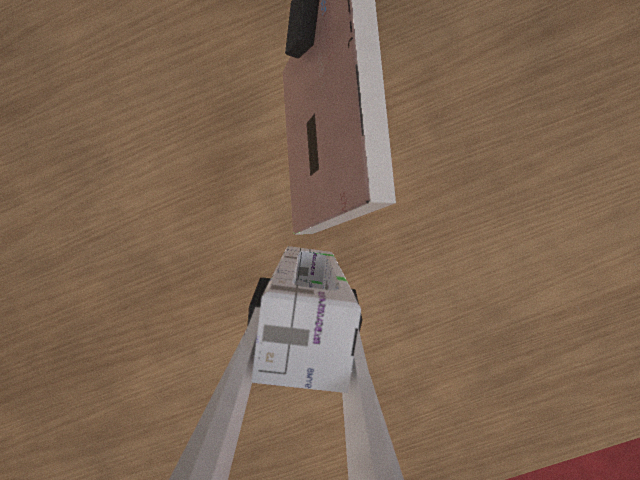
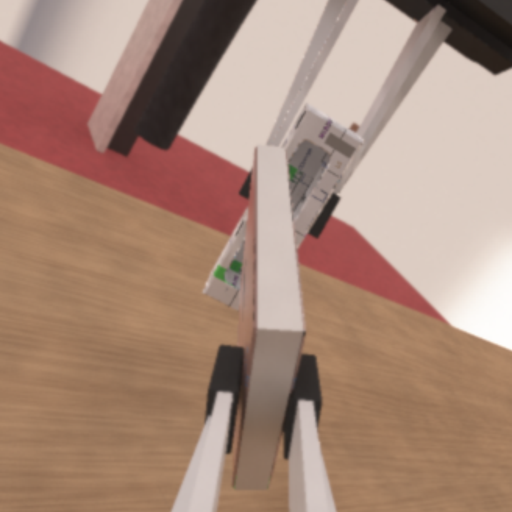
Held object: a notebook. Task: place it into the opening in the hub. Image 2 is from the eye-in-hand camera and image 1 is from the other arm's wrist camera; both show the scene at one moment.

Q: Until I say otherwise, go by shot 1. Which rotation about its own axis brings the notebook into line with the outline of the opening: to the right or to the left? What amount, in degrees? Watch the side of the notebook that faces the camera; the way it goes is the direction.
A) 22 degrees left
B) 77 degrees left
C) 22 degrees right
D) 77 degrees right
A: A
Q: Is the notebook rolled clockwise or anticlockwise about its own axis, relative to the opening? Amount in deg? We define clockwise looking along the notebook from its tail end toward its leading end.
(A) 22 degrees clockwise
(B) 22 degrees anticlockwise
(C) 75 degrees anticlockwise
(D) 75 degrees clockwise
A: B
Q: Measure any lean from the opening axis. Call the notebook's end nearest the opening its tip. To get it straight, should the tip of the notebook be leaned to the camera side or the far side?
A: Lean it 12° to the far side.
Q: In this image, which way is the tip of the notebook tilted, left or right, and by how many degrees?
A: Right, 12 degrees
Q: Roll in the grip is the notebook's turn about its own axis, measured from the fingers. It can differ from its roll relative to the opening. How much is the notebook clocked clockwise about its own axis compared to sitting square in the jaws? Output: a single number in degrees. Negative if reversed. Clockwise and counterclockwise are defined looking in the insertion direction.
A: 0
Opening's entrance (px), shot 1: (314, 265)
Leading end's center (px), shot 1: (333, 222)
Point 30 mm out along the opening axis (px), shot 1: (323, 201)
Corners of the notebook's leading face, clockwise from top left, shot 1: (293, 234), (369, 202), (395, 203), (311, 234)
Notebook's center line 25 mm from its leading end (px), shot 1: (329, 170)
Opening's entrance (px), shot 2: (274, 221)
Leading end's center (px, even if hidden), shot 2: (260, 228)
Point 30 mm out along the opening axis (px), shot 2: (272, 241)
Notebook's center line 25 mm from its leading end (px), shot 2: (261, 264)
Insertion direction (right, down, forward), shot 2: [0.00, -0.40, 0.92]
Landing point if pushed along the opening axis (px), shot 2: (263, 215)
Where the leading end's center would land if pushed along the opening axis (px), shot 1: (326, 266)
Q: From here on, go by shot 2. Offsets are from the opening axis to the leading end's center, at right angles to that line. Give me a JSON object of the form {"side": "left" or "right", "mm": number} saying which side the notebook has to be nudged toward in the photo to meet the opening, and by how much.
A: {"side": "right", "mm": 5.7}
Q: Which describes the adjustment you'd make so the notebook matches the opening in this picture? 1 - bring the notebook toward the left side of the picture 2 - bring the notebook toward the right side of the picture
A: 2
